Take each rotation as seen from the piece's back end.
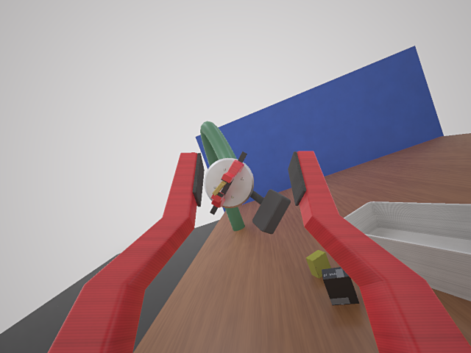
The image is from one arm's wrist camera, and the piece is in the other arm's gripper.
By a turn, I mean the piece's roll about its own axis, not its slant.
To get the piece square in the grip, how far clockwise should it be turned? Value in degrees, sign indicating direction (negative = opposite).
+11
